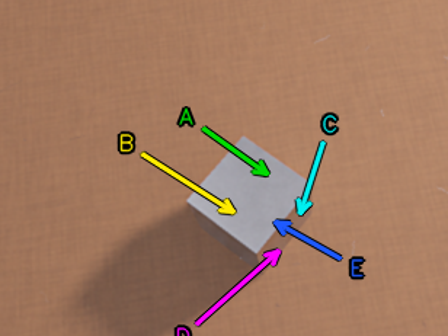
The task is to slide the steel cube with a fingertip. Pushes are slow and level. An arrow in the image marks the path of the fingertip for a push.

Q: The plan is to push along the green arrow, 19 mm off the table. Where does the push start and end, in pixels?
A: From (204, 129) to (266, 173)

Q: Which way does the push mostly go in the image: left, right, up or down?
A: right

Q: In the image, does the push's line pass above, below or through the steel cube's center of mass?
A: Above it

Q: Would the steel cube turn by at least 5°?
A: Yes
